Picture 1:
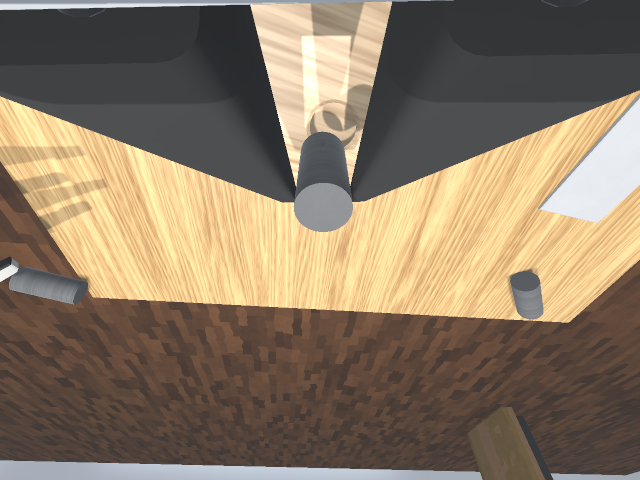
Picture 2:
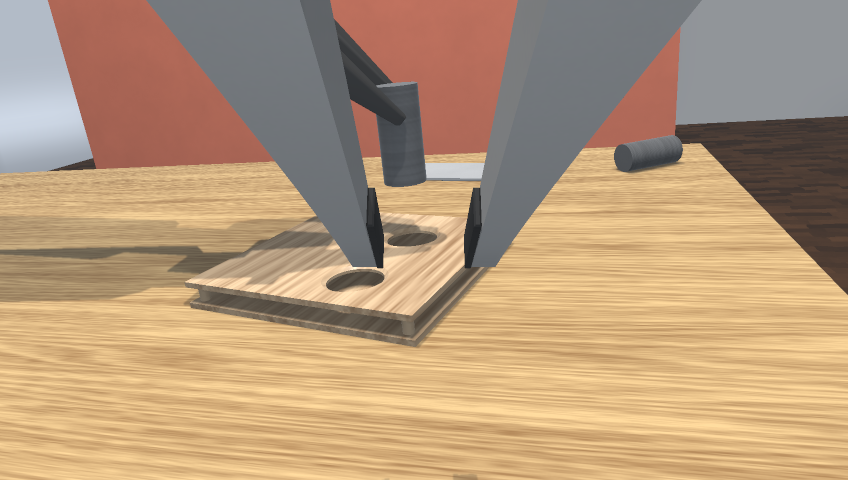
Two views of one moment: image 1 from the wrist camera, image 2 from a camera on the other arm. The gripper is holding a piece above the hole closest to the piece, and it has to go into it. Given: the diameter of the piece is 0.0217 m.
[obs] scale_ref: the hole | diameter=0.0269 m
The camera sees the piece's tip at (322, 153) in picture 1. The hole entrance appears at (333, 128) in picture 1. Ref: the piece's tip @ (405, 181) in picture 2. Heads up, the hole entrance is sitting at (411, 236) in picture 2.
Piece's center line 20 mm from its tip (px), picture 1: (322, 172)
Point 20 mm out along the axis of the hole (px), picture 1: (334, 142)
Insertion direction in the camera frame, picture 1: [0.00, -0.65, 0.76]
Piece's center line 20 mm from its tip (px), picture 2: (401, 142)
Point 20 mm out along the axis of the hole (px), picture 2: (408, 200)
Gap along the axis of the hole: 31.9 mm
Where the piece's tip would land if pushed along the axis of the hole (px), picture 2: (411, 240)
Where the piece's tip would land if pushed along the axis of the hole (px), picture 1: (322, 130)
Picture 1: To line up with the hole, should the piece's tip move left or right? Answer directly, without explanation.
Right
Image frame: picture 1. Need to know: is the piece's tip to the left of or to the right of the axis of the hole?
Left
